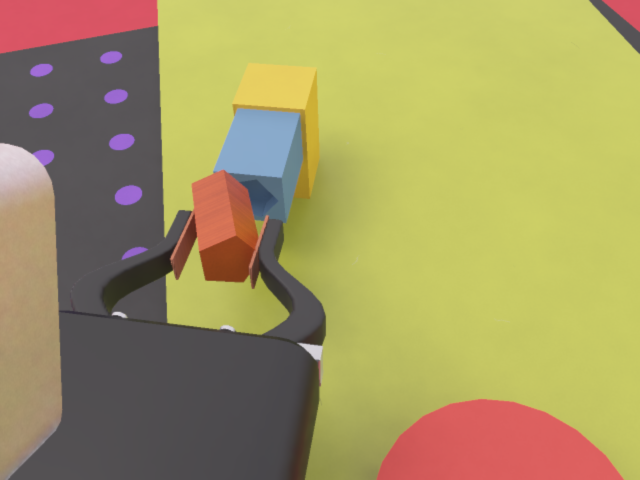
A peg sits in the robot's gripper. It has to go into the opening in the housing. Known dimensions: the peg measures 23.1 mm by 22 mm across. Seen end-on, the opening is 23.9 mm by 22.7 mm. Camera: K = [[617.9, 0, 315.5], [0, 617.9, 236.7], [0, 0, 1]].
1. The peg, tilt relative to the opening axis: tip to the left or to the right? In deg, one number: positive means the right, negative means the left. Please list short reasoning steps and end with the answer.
Tip at (218, 194)
30 mm back along its center line: (225, 239)
If it were straight, that would be at (197, 249)
The difference has a component of 23.8 px to the right
At about 2.68 px/mm, that's 23.8 / 2.68 = 8.9 mm
Its tail end leans asin(8.9 / 30) = 17° that way, so its tip points to the left
Answer: -17
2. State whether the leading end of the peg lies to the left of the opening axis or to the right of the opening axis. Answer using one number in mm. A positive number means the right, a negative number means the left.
-13.6
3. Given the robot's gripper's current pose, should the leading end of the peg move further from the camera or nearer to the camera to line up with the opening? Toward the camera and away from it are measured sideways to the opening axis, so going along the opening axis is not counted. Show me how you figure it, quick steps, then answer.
Tip at (218, 194), opening at (250, 198)
Gap along the axis ≈ 13.6 mm
Pushed straight in, it lands at (226, 171)
Its miss has a component of 17.2 px nearer to the camera
Scale that way ≈ 1.56 px/mm
Offset = 17.2 / 1.56 = 11.0 mm
Answer: further
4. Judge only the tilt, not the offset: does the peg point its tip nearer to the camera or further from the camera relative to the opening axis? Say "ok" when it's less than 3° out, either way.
further
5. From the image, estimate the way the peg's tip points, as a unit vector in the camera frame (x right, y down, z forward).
[-0.21, -0.63, 0.75]
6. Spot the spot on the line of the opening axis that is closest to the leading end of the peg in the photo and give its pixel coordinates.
(243, 220)
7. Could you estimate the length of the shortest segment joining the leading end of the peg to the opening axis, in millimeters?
17.5
